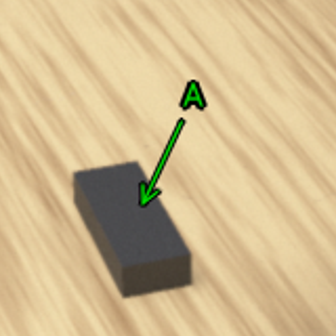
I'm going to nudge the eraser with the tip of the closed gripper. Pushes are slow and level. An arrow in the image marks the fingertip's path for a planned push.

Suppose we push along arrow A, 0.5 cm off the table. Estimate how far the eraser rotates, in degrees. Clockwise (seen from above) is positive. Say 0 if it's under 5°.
-6
